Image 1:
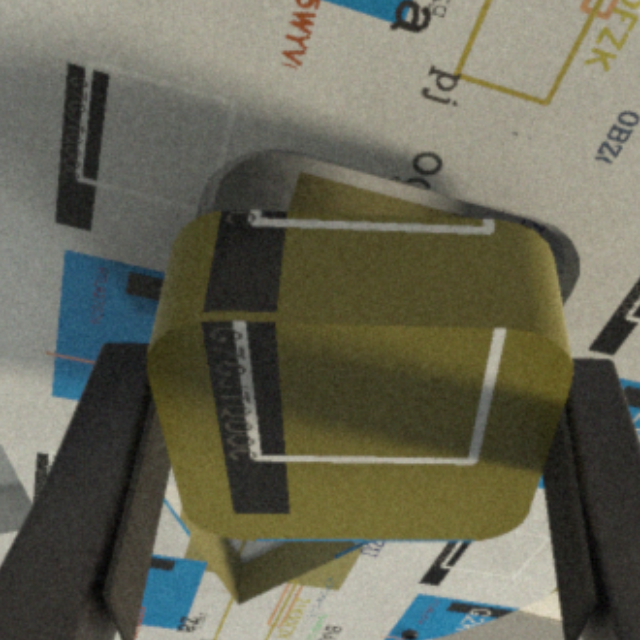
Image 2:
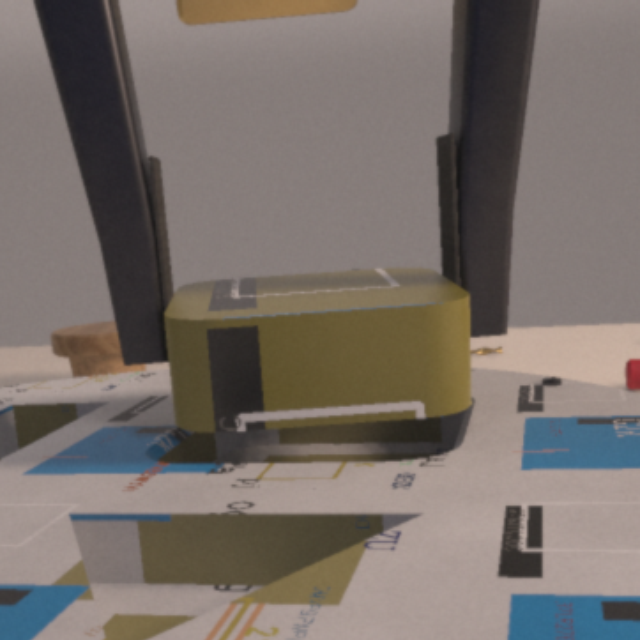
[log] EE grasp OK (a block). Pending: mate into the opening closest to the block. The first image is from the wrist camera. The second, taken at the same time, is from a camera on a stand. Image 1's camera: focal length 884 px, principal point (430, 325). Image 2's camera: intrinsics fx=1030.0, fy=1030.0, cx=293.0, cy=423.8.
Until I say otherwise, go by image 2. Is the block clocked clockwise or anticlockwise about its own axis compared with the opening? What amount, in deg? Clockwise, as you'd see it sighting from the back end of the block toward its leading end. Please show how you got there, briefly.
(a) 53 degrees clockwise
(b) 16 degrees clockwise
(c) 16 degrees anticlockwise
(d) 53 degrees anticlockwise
Across its leading end, its midline runs from (180, 399) to (452, 379)
Matched to the opening, that would run from (187, 390) to (454, 388)
So it's rolled about 16° anticlockwise
Answer: c

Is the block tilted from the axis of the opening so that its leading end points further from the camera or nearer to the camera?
Further

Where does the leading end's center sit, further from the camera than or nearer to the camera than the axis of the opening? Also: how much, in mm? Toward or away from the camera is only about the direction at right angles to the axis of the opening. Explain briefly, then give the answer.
Image 2: leading end at (317, 389), opening at (319, 423)
Image 1: leading end at (363, 344), opening at (363, 323)
Let g be the gap along the axis, d the offset away from image 2's camera, and s the offset to the right in image 2
s ≈ 0.0 mm
In image 2 it looks 6.8 mm out along the axis: 0.98 g + 0.22 d = 6.8
In image 1 it looks 3.4 mm out along the axis: 0.72 g - 0.69 d + 0.03 s = 3.4
Solving: g = 6.5 mm, d = 1.9 mm
Answer: Further, 1.9 mm

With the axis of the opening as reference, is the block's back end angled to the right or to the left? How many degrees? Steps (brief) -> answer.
Leading end at (317, 389)
20 mm back along its center line: (311, 290)
If it were straight, that would be at (310, 290)
The difference has a component of 1.2 px to the right
At about 5.09 px/mm, that's 1.2 / 5.09 = 0.2 mm
Its back end leans asin(0.2 / 20) = 1° that way, so its leading end points to the left
Answer: Right, 1 degree

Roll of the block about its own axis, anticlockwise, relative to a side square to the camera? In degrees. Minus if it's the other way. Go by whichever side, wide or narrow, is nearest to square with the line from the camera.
3

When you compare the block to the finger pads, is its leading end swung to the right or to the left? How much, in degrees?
Left, 1 degree
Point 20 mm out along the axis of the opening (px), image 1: (359, 419)
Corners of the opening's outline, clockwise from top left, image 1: (227, 144), (590, 243), (458, 448), (168, 391)
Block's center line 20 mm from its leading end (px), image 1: (360, 450)
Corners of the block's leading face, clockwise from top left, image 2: (188, 370), (429, 353), (482, 413), (170, 436)
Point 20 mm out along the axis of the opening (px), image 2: (312, 324)
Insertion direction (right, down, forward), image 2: [0.08, 0.97, 0.22]
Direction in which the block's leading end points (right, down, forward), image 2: [0.06, 0.96, 0.26]
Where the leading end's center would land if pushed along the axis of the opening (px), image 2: (319, 421)
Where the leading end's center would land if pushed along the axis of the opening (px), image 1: (364, 315)

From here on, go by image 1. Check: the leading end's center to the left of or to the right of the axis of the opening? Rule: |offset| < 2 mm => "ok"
ok
